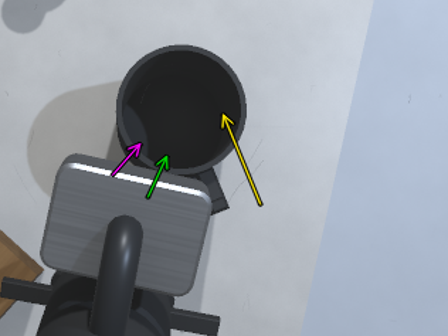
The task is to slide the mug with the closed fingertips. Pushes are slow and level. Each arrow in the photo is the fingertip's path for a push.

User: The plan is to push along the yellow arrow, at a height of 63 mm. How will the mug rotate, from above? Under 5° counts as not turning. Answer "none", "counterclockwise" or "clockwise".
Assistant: counterclockwise
